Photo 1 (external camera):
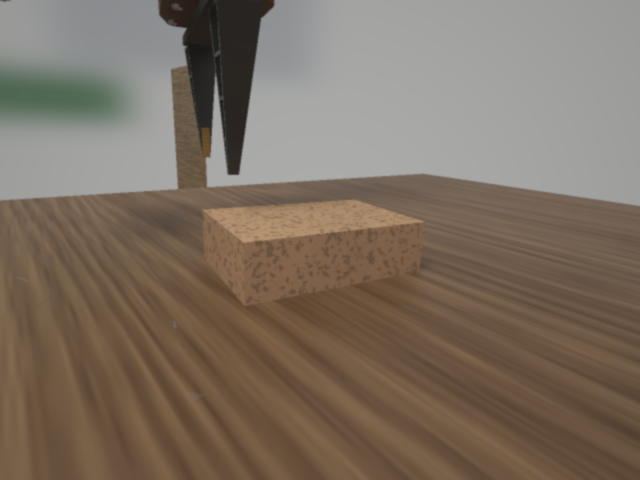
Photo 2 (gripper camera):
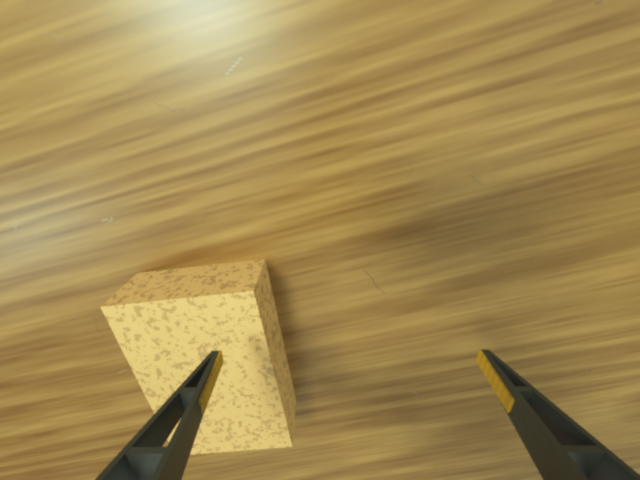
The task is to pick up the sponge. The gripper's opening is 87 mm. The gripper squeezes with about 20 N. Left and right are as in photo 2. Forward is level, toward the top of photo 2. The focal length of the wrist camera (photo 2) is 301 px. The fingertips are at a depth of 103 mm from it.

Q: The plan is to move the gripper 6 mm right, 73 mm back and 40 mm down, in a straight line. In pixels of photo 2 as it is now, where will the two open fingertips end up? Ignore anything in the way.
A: [272, 400] and [427, 399]

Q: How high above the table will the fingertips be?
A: 5 mm

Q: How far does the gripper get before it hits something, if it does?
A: About 40 mm

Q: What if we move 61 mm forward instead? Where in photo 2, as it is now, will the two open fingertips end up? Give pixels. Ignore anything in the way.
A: [192, 177] and [526, 176]

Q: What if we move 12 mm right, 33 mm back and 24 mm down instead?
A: [273, 371] and [462, 370]
